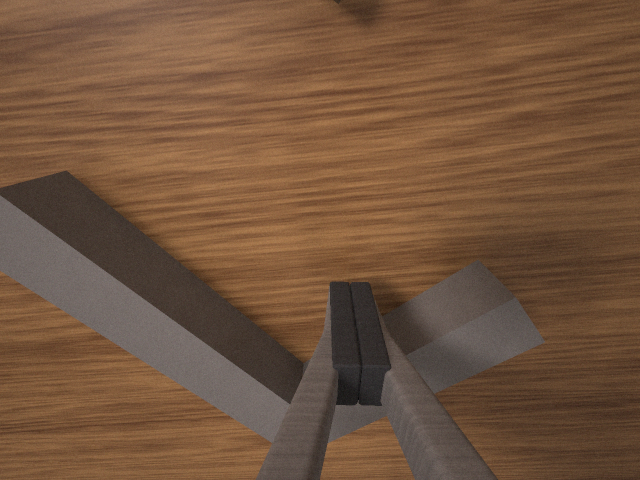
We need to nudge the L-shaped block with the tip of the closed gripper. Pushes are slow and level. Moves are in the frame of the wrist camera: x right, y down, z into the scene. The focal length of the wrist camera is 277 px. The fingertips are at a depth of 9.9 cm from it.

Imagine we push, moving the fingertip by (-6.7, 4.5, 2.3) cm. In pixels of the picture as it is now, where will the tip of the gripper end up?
(190, 390)

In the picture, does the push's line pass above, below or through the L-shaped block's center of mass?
Through it

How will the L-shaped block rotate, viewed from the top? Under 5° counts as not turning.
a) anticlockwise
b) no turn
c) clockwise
b
